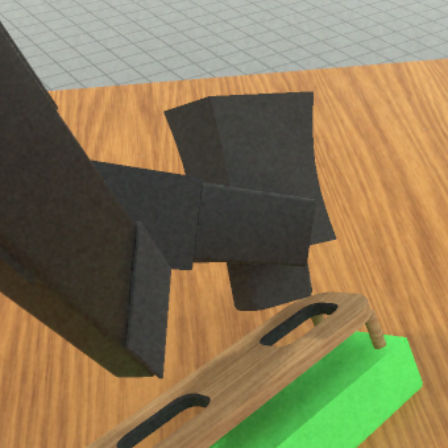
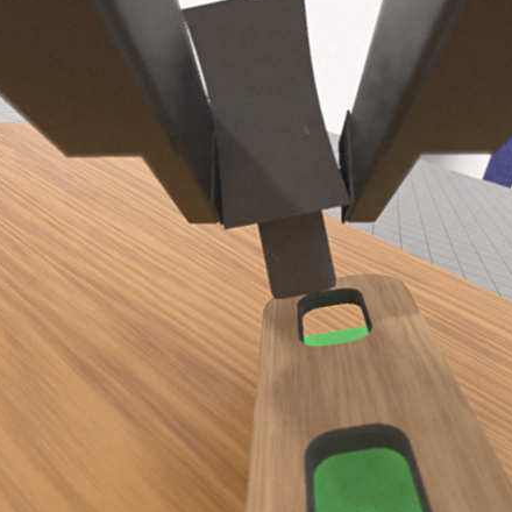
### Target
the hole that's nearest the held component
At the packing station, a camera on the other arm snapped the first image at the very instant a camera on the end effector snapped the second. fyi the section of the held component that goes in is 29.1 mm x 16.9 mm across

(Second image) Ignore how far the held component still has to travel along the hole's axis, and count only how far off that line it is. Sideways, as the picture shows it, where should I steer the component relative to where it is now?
Further right
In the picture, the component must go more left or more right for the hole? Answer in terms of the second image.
More right
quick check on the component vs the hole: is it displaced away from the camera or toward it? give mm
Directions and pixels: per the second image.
toward the camera, 2 mm
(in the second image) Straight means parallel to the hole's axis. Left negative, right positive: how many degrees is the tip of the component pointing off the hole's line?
1.6°
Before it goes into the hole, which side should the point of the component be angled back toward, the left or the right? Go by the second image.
It should be angled back toward the left.
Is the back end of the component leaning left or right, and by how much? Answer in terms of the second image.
Left, 1.6°
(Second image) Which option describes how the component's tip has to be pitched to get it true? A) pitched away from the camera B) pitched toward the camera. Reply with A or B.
A
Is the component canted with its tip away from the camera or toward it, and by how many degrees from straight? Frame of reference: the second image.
Tip toward the camera, 16.5°
